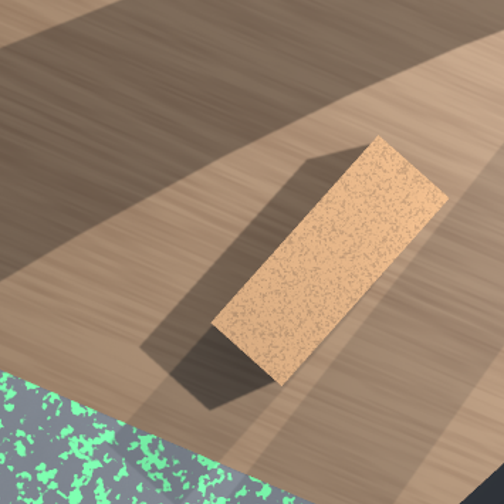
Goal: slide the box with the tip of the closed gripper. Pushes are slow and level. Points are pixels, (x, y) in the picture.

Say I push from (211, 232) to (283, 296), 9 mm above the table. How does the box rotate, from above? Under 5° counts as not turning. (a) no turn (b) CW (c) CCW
c
